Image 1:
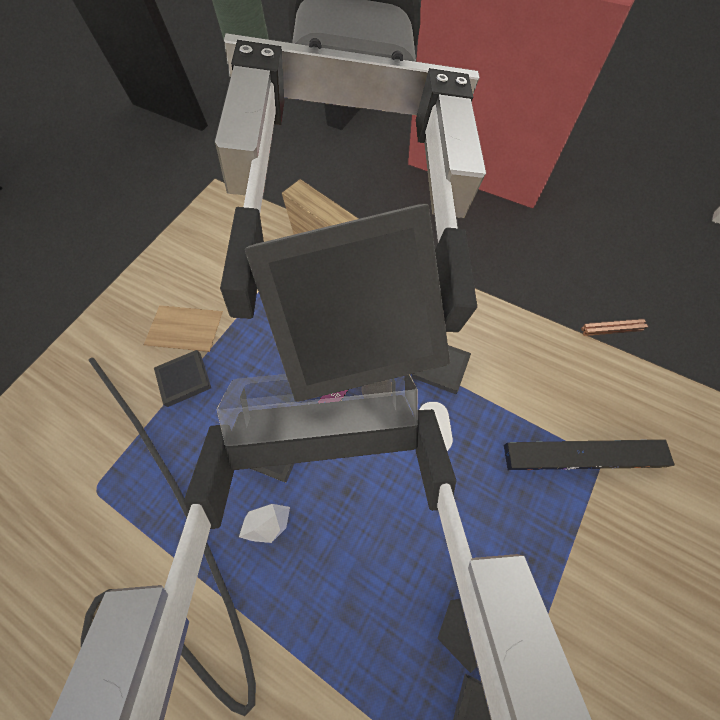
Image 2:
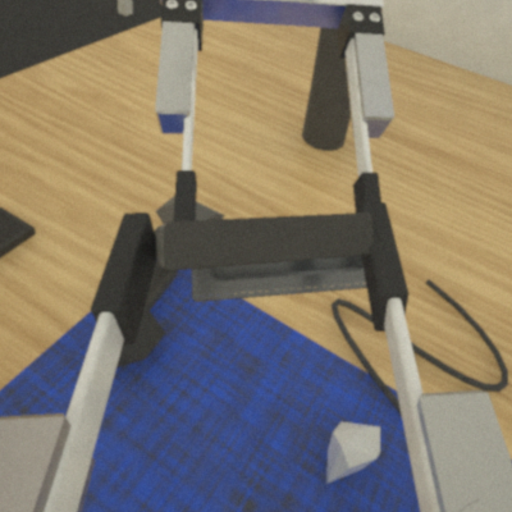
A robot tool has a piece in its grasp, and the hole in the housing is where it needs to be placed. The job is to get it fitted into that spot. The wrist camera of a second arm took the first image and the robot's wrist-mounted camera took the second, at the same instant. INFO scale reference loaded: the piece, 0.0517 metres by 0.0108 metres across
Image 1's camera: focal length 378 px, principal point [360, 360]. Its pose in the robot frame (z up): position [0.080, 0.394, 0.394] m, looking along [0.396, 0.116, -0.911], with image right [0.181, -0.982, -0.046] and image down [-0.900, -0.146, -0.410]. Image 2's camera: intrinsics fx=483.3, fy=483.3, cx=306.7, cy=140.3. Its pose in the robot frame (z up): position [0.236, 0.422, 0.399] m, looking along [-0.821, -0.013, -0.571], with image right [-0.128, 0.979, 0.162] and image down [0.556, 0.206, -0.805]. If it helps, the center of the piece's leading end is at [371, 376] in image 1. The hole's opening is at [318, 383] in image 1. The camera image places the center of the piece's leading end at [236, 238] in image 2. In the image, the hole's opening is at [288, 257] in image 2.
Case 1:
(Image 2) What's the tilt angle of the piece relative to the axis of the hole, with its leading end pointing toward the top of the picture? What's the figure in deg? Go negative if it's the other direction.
-1.1
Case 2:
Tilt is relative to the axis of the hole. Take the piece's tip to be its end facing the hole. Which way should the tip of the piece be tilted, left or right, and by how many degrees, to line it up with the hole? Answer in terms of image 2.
Right, 8.8 degrees
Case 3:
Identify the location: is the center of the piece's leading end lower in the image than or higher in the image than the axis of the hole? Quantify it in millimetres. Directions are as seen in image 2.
higher, 7 mm
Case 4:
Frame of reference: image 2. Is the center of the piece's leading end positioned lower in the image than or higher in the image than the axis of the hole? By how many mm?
higher, 7 mm
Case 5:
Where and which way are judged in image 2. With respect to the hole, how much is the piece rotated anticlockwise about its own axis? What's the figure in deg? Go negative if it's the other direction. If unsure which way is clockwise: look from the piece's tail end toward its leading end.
0.0
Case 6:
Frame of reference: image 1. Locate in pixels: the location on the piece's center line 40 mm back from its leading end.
[343, 256]
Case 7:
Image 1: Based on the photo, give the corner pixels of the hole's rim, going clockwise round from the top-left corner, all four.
[245, 384], [390, 369], [396, 383], [238, 399]
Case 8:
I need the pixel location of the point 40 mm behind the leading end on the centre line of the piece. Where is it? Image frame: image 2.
[267, 239]
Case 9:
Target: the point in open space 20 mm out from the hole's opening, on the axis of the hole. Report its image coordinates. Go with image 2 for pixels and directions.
[298, 261]
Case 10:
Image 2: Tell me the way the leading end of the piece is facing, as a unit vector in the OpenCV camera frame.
[-0.33, 0.18, 0.93]
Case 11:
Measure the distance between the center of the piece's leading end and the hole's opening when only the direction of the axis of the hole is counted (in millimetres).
4 mm
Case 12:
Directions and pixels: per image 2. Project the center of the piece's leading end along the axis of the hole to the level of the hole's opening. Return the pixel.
[235, 238]
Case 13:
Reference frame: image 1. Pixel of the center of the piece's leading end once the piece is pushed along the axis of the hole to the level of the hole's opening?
[371, 388]
